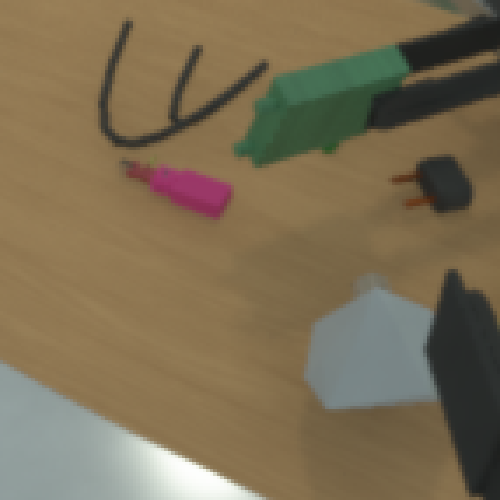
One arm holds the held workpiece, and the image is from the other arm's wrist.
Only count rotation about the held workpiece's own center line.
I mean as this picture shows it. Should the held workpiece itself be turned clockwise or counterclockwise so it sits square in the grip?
Counterclockwise
